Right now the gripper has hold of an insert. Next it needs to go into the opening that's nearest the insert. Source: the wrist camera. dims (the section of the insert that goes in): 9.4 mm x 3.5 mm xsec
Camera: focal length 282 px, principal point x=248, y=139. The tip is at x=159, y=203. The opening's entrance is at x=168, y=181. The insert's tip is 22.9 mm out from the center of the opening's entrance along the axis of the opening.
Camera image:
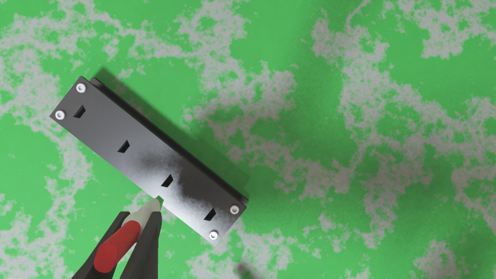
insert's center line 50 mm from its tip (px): x=122, y=241
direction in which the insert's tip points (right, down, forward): [-0.03, -0.06, 1.00]
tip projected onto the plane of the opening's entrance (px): x=170, y=193
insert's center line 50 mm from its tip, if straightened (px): x=119, y=241
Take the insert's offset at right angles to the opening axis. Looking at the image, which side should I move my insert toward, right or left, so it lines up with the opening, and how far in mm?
Left, 1 mm
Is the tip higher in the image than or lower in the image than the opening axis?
lower
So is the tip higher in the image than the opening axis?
no
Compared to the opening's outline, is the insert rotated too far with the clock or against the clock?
against
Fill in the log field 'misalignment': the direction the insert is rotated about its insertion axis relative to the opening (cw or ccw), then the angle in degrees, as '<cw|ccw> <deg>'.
ccw 21
